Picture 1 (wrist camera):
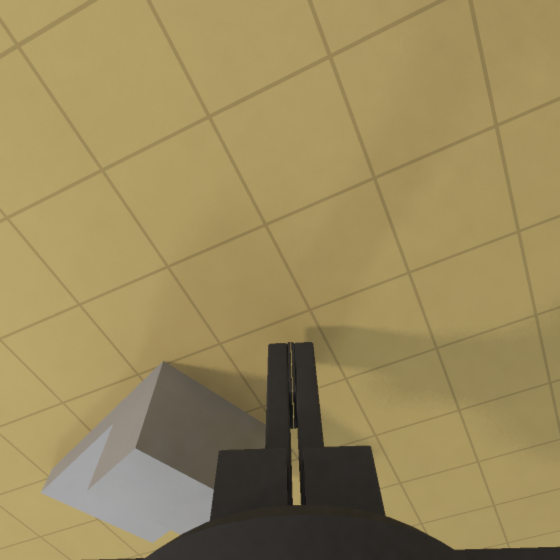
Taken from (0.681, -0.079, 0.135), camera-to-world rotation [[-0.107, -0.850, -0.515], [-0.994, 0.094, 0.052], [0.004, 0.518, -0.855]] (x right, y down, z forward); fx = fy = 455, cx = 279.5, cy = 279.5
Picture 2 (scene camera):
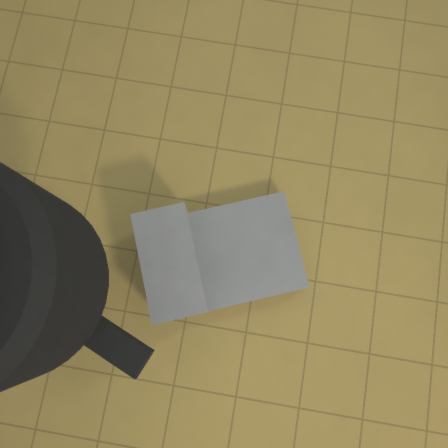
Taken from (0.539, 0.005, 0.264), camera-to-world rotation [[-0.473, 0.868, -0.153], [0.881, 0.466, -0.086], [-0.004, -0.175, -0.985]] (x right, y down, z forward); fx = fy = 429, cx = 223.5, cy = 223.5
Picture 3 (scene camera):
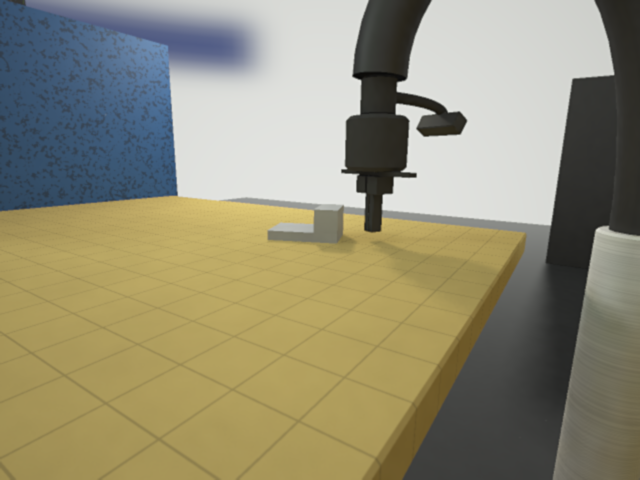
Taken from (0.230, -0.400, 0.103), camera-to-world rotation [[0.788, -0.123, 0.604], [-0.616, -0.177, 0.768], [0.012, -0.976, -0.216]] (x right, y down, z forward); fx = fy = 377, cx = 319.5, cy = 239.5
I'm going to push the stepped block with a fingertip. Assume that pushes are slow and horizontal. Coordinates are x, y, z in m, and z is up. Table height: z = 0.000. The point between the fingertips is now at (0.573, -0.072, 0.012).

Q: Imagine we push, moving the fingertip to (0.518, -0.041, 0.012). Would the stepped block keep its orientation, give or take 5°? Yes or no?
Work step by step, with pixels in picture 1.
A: The push goes from (291, 359) to (229, 465).
In picture 1, it goes mostly down.
The center of mass is at (170, 465). Projected to the push's height, it's at (172, 458).
The push's line passes right of the center of mass.
Pushing down, right of the center of mass, turns it clockwise.
Answer: No

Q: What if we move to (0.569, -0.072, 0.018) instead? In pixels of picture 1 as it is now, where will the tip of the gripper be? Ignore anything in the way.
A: (292, 380)

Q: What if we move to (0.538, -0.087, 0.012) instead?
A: (337, 425)

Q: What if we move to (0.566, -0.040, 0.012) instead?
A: (206, 382)
